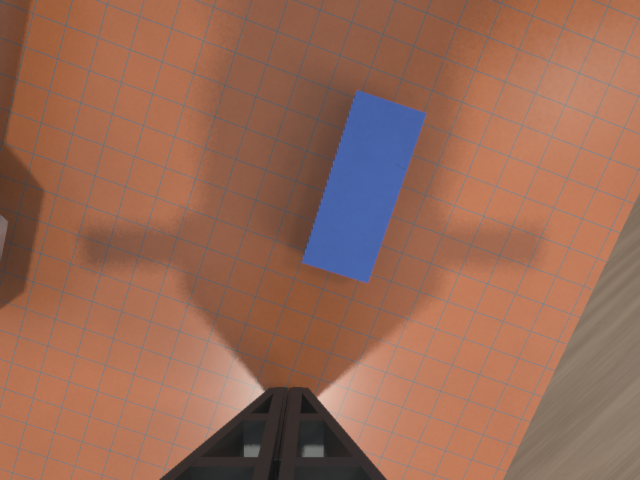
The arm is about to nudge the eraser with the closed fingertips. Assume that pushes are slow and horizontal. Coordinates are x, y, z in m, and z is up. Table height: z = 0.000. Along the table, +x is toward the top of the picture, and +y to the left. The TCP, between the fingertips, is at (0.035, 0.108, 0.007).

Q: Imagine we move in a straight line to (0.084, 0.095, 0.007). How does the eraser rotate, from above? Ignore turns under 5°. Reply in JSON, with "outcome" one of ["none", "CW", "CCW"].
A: {"outcome": "none"}

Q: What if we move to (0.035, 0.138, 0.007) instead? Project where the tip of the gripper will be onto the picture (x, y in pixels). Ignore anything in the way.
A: (194, 406)

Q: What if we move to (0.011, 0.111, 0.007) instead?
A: (283, 476)
